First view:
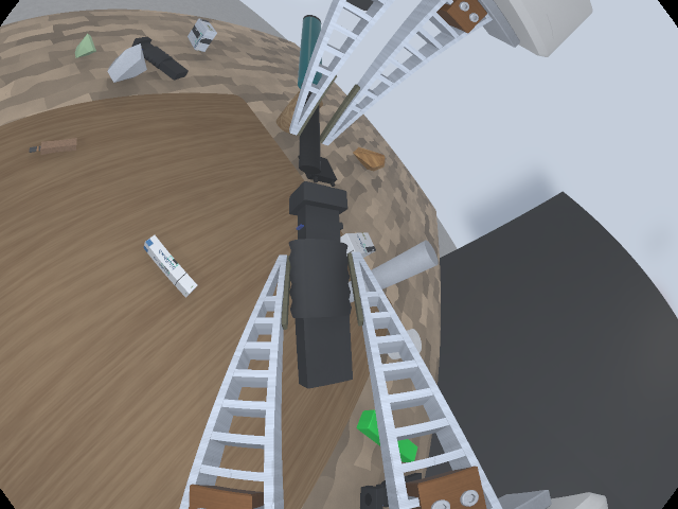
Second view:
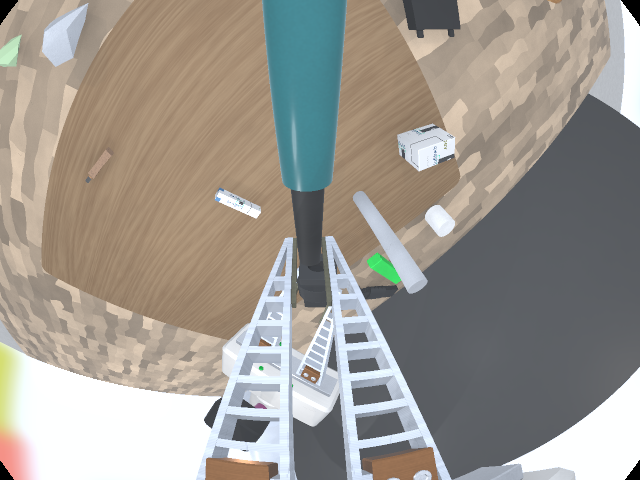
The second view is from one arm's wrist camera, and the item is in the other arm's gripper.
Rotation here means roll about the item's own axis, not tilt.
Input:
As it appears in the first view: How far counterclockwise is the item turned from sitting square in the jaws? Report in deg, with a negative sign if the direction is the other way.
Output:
-29
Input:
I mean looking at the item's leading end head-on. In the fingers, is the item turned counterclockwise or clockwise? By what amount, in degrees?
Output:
counterclockwise, 29 degrees
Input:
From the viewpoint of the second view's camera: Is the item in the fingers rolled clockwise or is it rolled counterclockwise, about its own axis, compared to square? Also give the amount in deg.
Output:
counterclockwise, 29 degrees
